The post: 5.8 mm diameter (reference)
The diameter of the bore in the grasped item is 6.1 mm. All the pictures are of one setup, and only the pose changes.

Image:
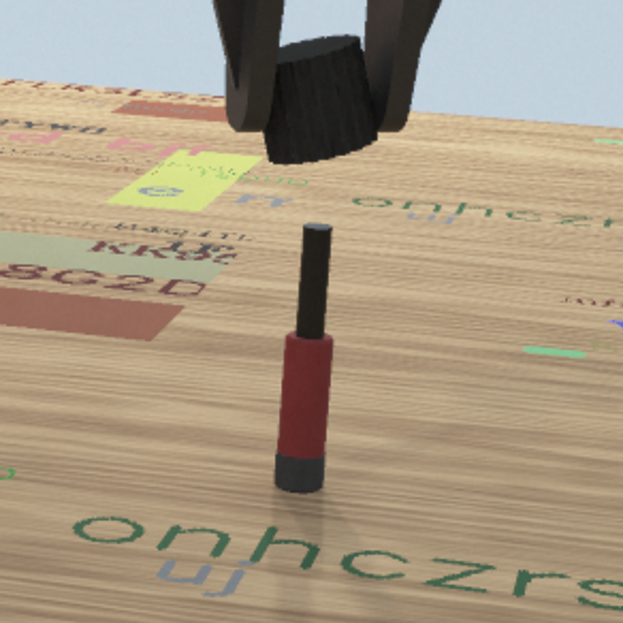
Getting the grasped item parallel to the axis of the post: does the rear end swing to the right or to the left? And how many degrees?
15.1° right
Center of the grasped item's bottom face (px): (323, 148)
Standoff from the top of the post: 14.7 mm

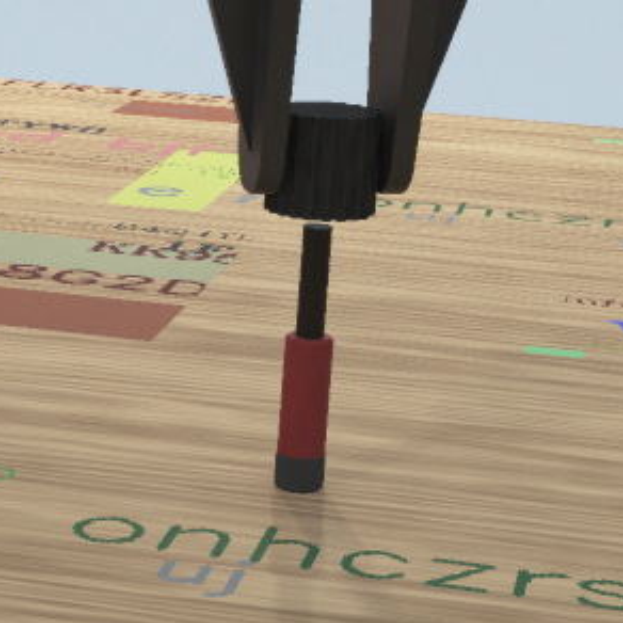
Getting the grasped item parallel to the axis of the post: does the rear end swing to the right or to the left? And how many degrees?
0.0°
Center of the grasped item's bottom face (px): (319, 210)
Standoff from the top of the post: 3.1 mm

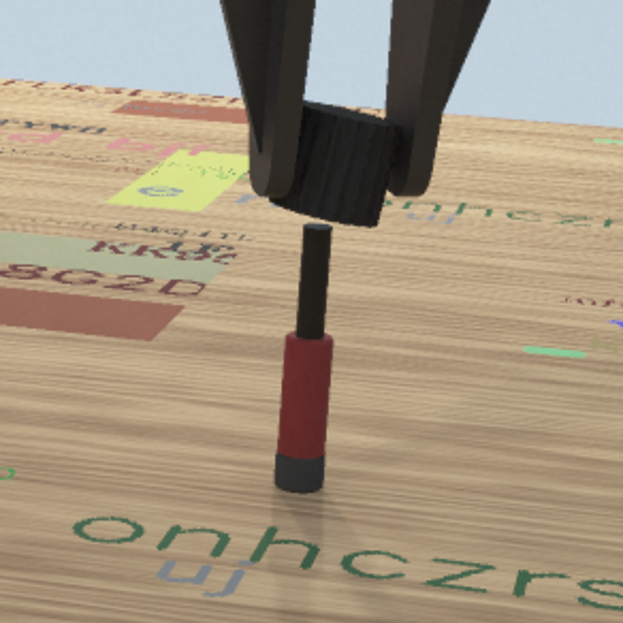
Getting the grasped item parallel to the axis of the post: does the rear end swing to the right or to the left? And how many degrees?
9.8° left
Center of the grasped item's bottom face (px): (323, 212)
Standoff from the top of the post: 3.1 mm

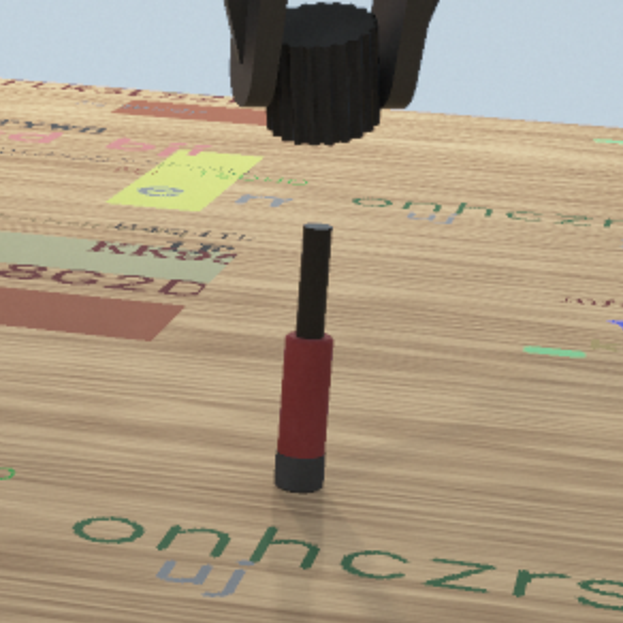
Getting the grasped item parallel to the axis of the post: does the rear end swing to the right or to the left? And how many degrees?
6.5° right
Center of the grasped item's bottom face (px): (323, 121)
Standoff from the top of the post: 21.2 mm

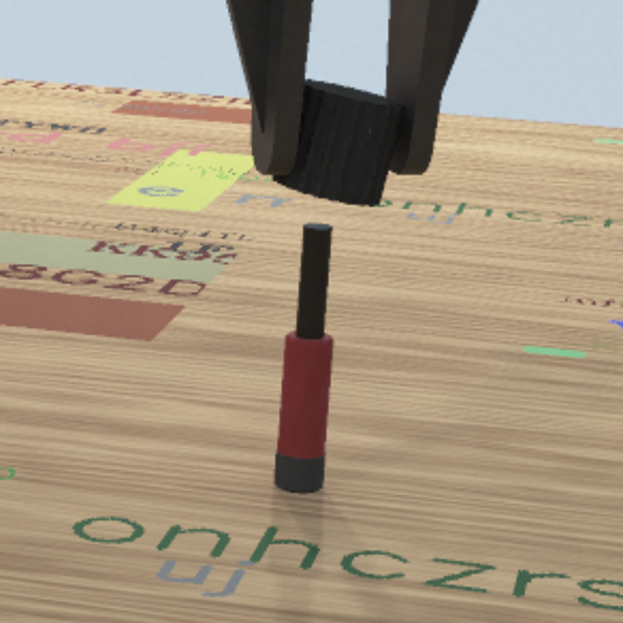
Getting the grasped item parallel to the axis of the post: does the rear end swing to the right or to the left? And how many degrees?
10.2° left
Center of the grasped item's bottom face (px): (325, 191)
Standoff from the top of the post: 6.5 mm

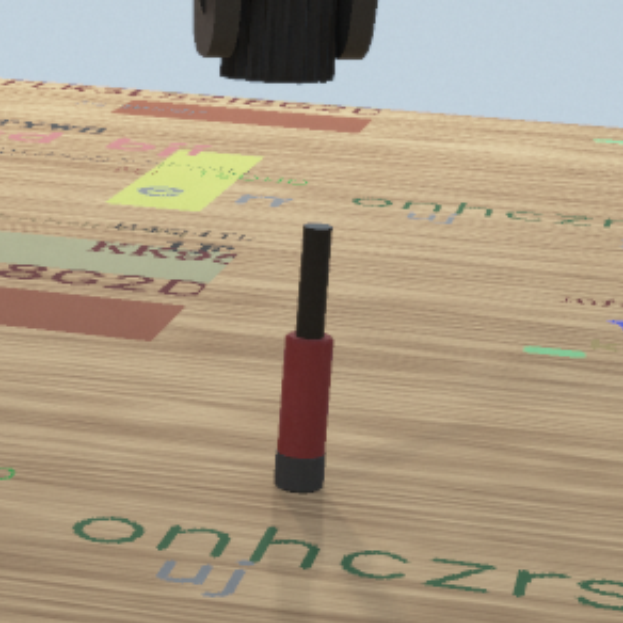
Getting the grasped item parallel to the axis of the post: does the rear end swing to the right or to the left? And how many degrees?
0.6° right
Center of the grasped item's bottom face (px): (276, 77)
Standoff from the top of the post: 28.9 mm

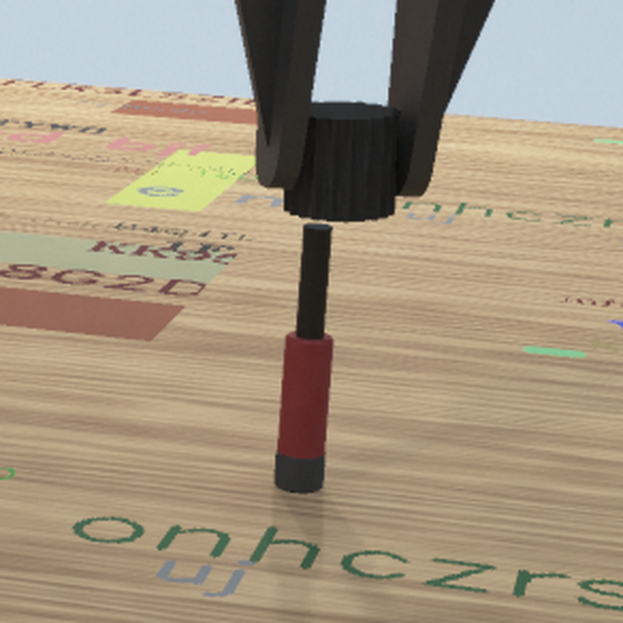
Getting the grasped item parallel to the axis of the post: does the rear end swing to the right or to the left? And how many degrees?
1.9° right
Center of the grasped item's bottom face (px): (339, 210)
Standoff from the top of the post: 3.0 mm

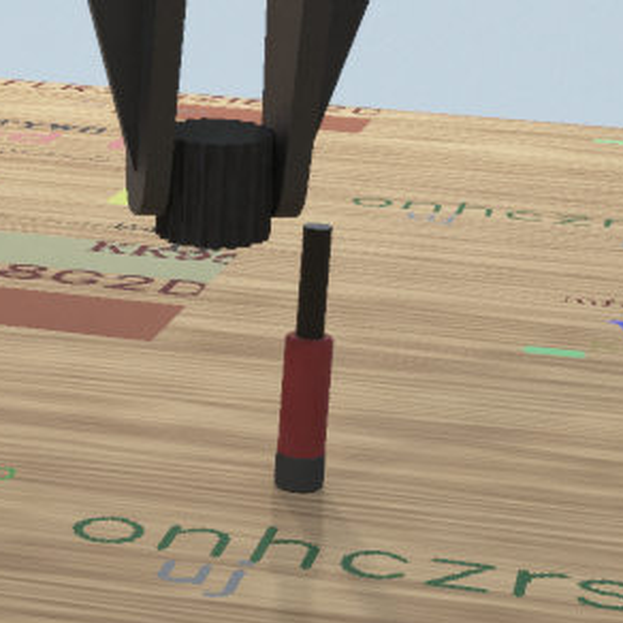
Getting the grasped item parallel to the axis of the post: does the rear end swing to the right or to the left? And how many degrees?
0.7° right
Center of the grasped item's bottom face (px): (212, 233)
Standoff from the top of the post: 0.9 mm
